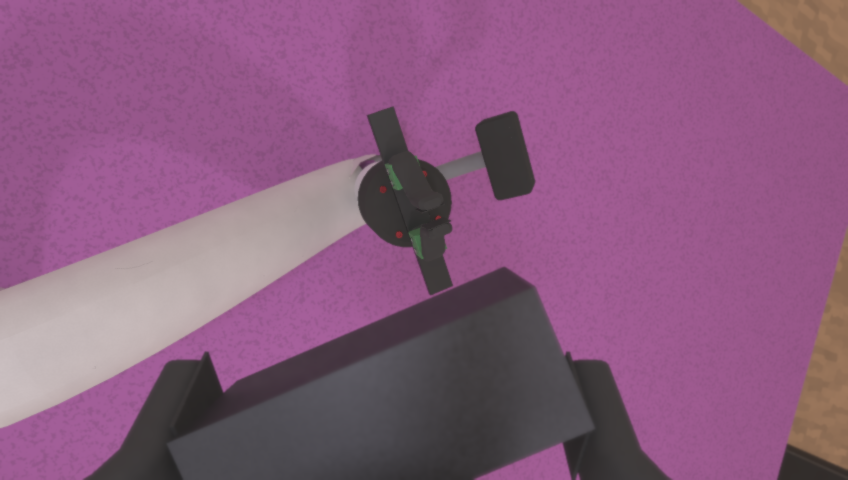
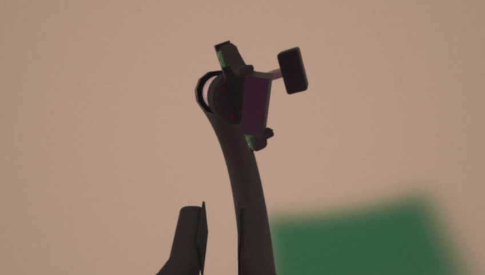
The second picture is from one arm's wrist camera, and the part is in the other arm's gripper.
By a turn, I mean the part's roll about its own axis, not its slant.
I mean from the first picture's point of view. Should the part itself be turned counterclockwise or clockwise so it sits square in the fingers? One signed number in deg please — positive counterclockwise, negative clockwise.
-23

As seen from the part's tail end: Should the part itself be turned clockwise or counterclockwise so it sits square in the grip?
Clockwise
